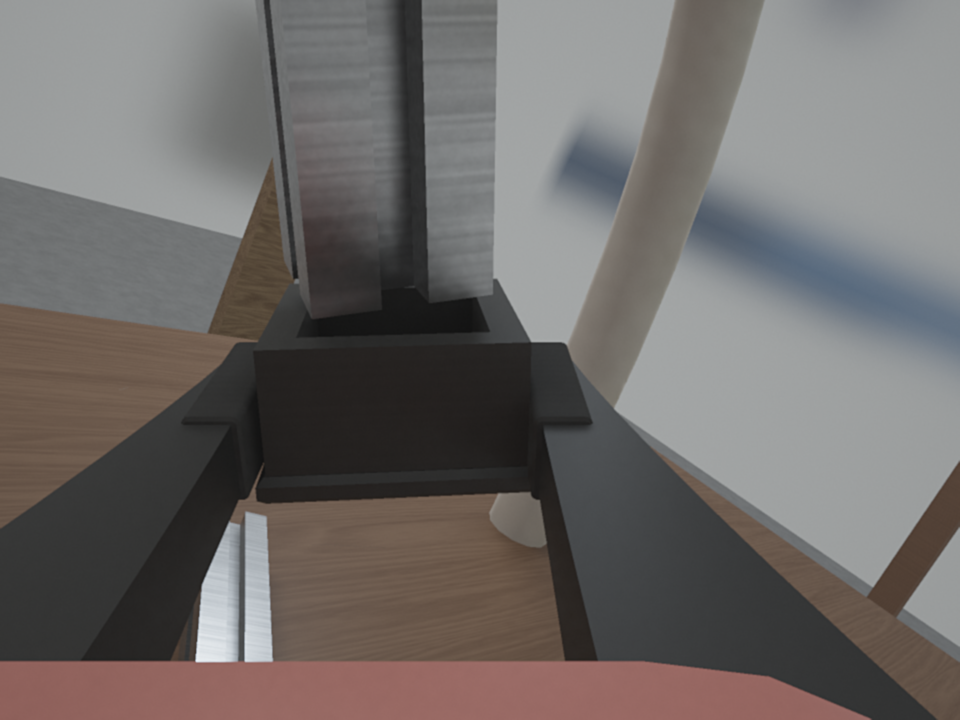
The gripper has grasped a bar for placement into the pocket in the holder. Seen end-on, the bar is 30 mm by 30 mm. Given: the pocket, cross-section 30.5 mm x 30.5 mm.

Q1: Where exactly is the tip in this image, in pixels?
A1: (382, 276)

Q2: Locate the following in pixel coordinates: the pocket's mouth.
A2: (394, 308)

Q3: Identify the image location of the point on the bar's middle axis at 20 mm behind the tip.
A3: (376, 161)

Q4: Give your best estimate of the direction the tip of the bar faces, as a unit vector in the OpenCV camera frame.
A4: [0.01, 0.90, 0.44]

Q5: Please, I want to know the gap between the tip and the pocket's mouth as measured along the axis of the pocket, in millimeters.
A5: 5

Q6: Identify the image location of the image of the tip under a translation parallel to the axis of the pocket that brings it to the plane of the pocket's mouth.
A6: (383, 305)

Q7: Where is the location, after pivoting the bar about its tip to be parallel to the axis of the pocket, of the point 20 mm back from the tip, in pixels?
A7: (377, 159)

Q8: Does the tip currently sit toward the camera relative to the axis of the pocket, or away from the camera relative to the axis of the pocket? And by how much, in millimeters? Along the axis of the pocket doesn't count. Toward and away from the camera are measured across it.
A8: 2 mm away

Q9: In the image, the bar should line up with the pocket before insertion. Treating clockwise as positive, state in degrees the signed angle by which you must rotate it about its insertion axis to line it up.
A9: +15°

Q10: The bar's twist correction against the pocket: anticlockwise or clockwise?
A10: The twist correction is clockwise.

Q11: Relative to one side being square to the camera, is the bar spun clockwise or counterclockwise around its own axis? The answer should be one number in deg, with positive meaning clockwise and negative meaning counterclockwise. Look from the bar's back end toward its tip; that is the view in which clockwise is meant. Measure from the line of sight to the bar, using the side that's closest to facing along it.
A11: -13

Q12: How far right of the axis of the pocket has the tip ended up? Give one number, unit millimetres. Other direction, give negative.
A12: -2

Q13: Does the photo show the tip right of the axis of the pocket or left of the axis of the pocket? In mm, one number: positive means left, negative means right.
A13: 2

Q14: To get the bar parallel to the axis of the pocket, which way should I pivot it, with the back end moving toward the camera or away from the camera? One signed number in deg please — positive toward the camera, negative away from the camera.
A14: -7

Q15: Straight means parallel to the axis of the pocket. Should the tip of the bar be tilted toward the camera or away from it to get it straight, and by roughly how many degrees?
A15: Toward the camera, 7°

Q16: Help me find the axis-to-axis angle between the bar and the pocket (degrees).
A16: 7
